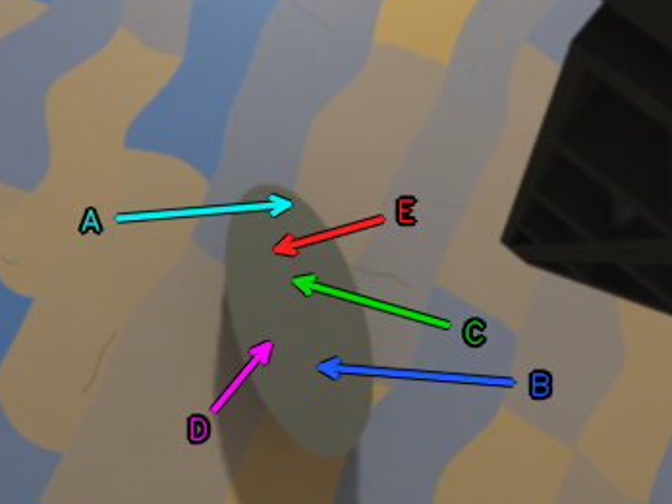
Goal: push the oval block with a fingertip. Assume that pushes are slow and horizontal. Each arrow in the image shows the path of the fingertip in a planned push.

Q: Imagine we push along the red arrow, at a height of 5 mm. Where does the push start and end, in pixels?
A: From [381, 219] to [277, 249]

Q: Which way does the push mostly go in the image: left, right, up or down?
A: left

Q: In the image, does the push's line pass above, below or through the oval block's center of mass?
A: Above it

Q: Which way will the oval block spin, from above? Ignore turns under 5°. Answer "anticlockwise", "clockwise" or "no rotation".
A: anticlockwise
